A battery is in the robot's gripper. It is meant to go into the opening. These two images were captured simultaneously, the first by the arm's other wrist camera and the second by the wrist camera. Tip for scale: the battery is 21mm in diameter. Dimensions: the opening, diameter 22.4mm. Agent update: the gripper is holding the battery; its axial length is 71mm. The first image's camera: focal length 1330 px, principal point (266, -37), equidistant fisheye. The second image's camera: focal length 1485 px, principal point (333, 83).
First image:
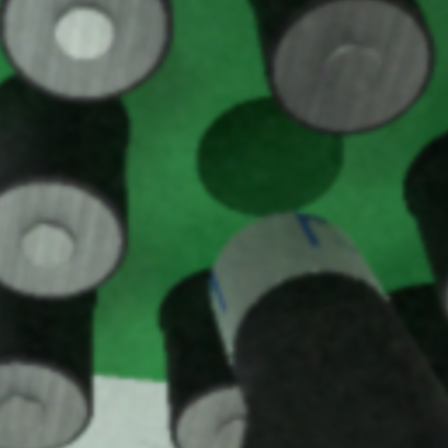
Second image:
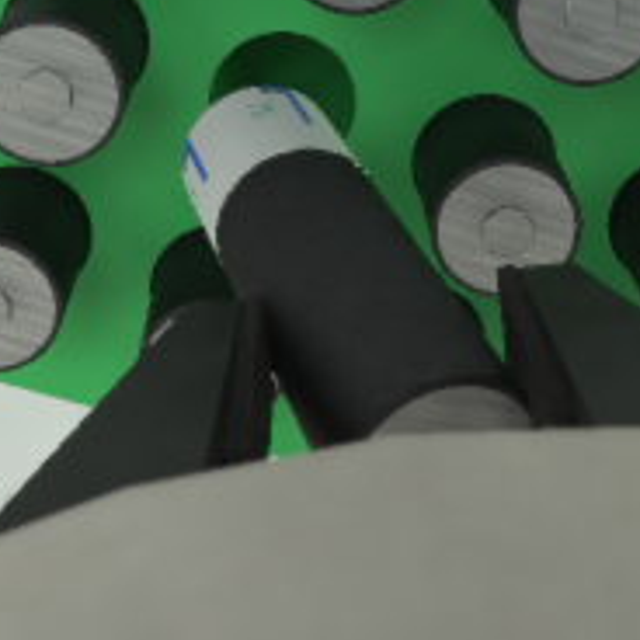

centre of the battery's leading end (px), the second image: (258, 156)
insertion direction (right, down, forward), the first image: [-0.10, -0.45, 0.88]
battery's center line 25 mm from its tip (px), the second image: (310, 244)
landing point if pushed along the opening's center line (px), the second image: (262, 98)
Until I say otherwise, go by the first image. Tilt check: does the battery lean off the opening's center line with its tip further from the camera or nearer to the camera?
further
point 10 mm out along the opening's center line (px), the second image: (281, 124)
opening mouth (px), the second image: (282, 102)
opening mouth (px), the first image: (270, 158)
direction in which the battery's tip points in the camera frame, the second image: [-0.30, -0.38, 0.88]
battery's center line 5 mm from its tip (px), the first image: (293, 298)
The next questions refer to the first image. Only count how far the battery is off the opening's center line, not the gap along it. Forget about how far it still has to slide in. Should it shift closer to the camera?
Yes
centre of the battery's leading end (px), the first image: (286, 282)
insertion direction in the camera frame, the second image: [-0.02, -0.30, 0.95]
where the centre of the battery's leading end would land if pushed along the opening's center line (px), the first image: (267, 174)
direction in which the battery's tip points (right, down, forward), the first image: [-0.17, -0.18, 0.97]
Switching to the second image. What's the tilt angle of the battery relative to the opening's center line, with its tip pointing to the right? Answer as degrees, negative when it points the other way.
-16
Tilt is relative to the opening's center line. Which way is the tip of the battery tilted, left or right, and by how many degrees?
Left, 16 degrees
